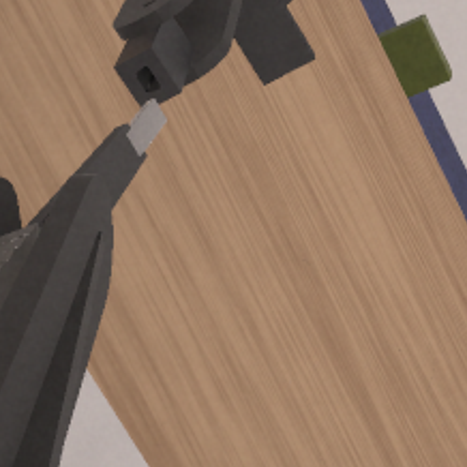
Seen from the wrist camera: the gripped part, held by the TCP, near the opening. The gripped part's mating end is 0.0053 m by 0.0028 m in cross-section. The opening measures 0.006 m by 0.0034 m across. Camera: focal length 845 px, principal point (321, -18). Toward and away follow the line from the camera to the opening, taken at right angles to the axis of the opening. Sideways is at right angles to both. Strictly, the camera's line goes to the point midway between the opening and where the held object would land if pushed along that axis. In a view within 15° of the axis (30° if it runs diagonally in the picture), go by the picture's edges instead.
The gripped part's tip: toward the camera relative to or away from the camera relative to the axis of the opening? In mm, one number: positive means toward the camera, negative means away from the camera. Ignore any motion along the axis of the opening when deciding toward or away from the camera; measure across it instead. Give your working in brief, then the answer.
Tip at (155, 111), opening at (147, 80)
Gap along the axis ≈ 16.7 mm
Pushed straight in, it lands at (167, 75)
Its miss has a component of 11.5 px toward the camera
Scale that way ≈ 4.4 px/mm
Offset = 11.5 / 4.4 = 2.6 mm
=> +2.6
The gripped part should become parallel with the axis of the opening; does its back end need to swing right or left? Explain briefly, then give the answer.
Tip at (155, 111)
20 mm back along its center line: (111, 167)
If it were straight, that would be at (136, 165)
The difference has a component of 21.9 px left
At about 6.06 px/mm, that's 21.9 / 6.06 = 3.6 mm
Its back end leans asin(3.6 / 20) = 10° that way, so its tip points right
=> Right
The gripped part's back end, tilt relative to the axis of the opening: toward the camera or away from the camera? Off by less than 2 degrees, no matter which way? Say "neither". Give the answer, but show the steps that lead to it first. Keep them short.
If it were straight, the gripped part would be seen about 28° from end-on
It's seen about 35° from end-on
Its back end leans 35 - 28 = 7° away from the camera, so its tip points toward the camera
=> Away
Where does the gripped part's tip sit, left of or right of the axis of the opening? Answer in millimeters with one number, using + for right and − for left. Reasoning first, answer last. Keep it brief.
Tip at (155, 111), opening at (147, 80)
Gap along the axis ≈ 16.7 mm
Pushed straight in, it lands at (167, 75)
Its miss has a component of 17.2 px right
Scale that way ≈ 4.86 px/mm
Offset = 17.2 / 4.86 = 3.5 mm
=> +3.5
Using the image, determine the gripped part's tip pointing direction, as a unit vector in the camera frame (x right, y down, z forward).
[0.18, -0.32, 0.93]
